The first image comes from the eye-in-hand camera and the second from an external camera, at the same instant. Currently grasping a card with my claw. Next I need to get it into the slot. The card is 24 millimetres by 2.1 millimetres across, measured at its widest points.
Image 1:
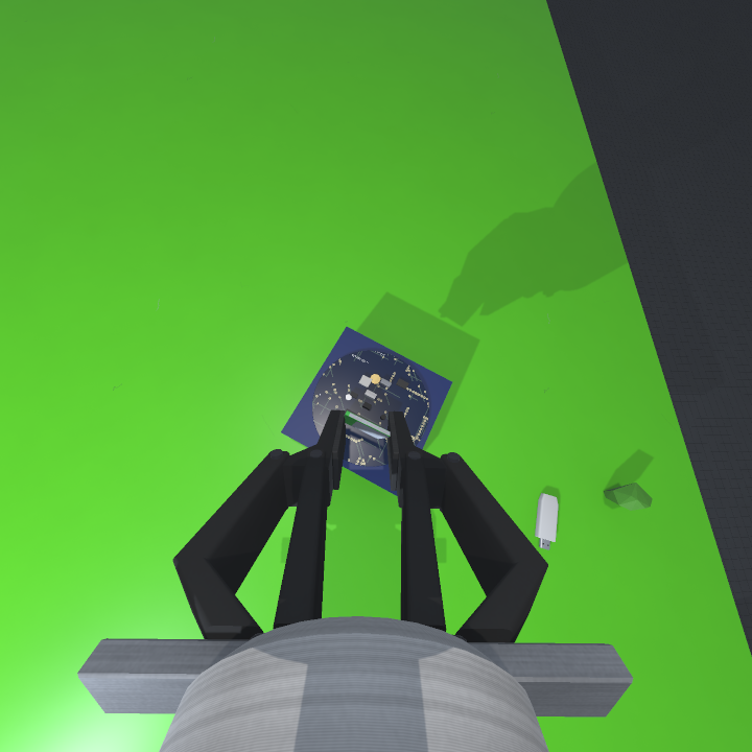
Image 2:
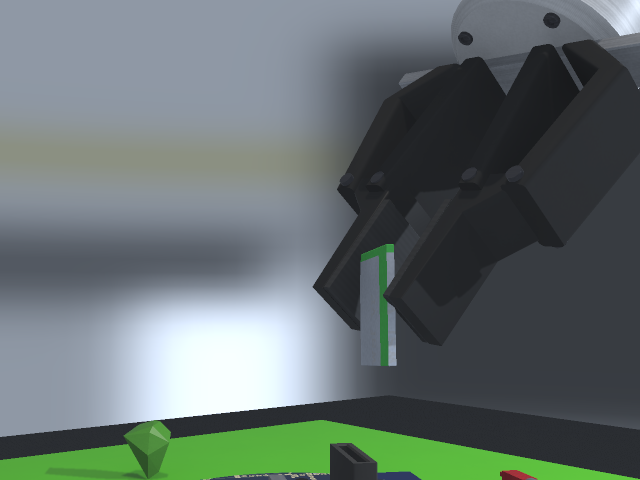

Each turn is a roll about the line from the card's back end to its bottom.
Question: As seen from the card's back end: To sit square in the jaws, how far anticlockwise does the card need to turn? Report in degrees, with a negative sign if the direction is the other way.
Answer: 24

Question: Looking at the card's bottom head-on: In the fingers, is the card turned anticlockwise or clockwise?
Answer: anticlockwise

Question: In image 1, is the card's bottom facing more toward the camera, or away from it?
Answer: away

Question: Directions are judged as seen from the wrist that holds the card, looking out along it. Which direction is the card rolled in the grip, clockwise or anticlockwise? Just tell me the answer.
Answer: clockwise

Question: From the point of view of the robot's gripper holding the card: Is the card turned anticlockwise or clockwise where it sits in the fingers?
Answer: clockwise
